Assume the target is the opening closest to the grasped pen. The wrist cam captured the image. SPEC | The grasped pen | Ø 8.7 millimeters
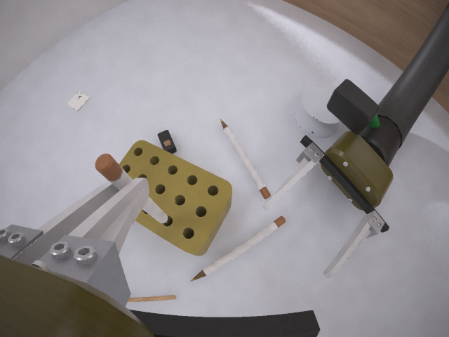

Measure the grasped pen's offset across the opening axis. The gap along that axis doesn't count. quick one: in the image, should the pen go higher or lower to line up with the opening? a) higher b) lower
a
